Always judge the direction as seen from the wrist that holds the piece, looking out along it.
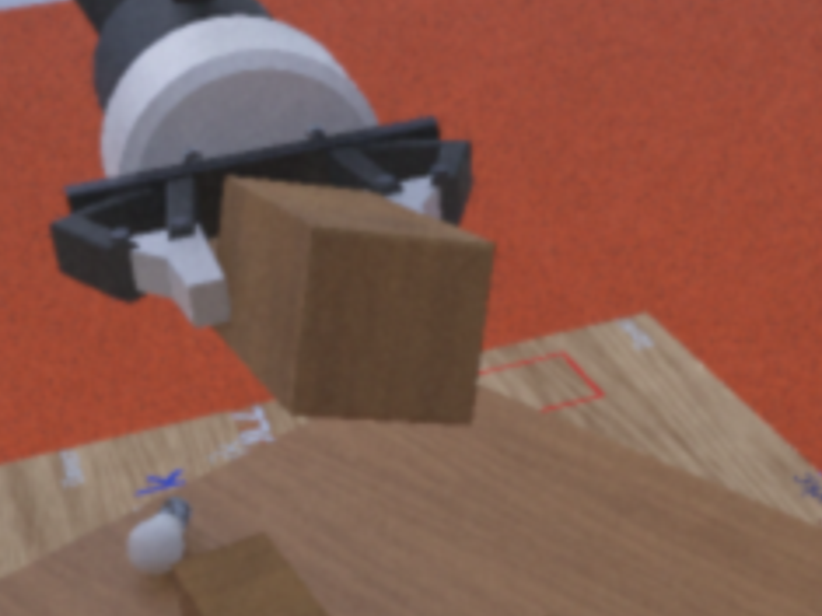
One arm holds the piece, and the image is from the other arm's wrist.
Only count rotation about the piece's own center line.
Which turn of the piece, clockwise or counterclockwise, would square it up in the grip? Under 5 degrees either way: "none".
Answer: clockwise
